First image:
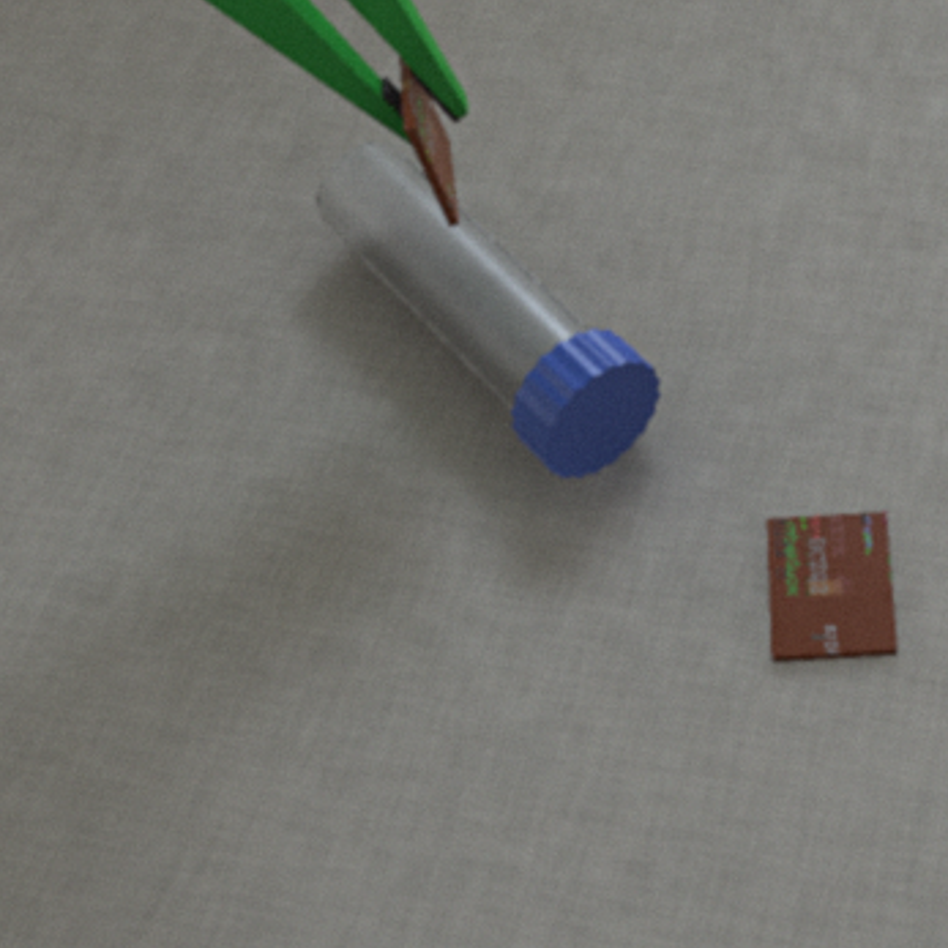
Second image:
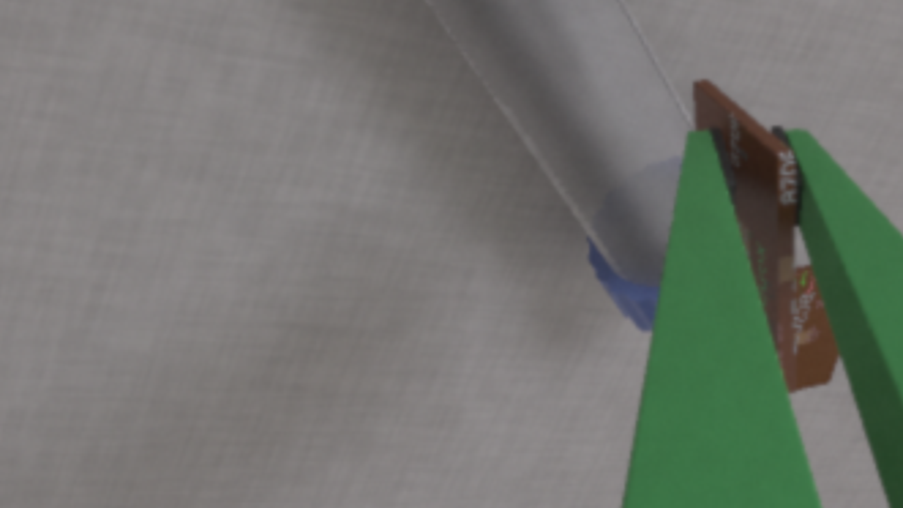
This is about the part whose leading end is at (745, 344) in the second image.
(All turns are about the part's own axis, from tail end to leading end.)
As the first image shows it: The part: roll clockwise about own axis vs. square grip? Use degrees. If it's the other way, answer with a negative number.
16
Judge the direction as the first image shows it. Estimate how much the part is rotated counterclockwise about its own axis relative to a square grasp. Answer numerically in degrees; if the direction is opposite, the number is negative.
-16
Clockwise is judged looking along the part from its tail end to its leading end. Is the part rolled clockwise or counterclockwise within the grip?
counterclockwise
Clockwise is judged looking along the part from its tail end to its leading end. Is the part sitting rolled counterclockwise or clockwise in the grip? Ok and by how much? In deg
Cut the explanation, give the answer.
16° counterclockwise
